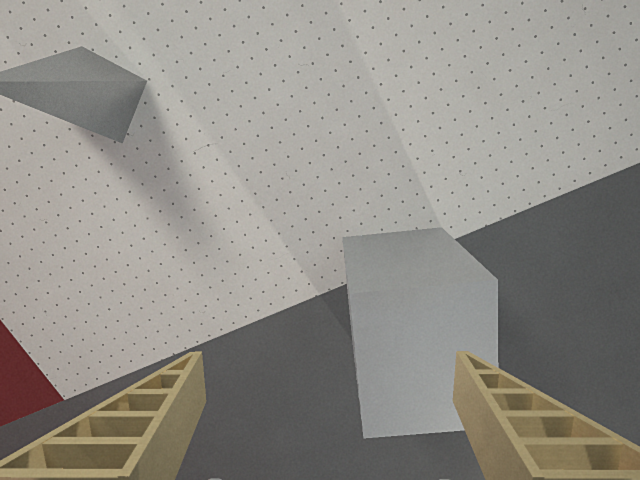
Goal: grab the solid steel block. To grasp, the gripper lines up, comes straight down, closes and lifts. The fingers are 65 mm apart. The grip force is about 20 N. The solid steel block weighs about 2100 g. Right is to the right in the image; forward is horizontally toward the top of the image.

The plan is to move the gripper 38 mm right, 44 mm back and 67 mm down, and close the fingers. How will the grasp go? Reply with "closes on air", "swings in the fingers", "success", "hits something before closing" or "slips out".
swings in the fingers

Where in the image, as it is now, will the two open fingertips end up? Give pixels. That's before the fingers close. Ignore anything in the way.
(340, 381) and (492, 381)

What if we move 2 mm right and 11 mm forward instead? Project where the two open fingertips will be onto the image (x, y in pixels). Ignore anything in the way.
(210, 339) and (466, 339)

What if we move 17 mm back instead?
(208, 432) and (449, 432)

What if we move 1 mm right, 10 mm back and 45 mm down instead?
(241, 331) and (420, 330)

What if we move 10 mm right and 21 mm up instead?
(223, 430) and (526, 430)
